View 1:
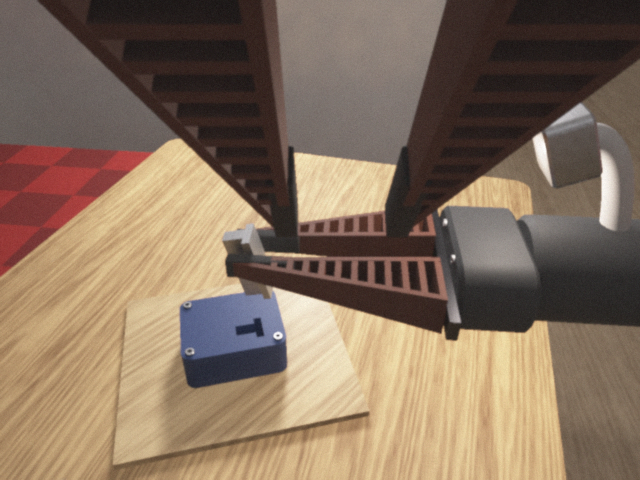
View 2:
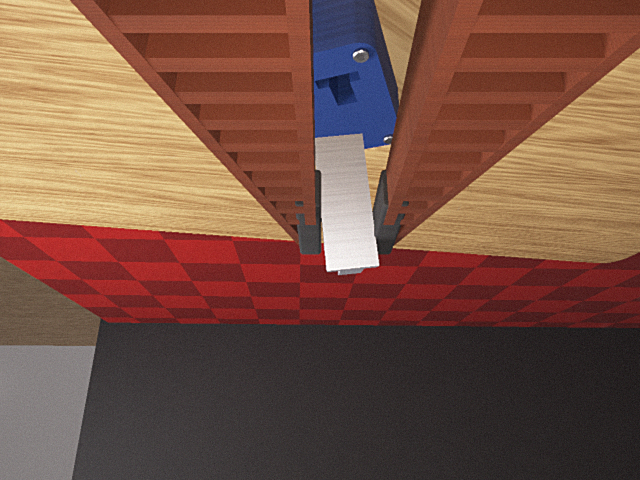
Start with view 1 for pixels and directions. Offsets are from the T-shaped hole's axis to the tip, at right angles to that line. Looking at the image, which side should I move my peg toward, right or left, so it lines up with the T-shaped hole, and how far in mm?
Left, 8.9 mm
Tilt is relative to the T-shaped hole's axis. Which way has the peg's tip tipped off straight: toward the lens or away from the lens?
Away from the lens, by 3°.
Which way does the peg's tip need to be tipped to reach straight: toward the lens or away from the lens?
Toward the lens, by 3°.
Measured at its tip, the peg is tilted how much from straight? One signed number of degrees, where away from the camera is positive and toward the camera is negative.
+3°
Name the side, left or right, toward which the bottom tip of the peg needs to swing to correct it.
left
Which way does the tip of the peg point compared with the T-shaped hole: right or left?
Right
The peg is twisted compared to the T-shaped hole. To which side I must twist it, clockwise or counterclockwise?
Counterclockwise
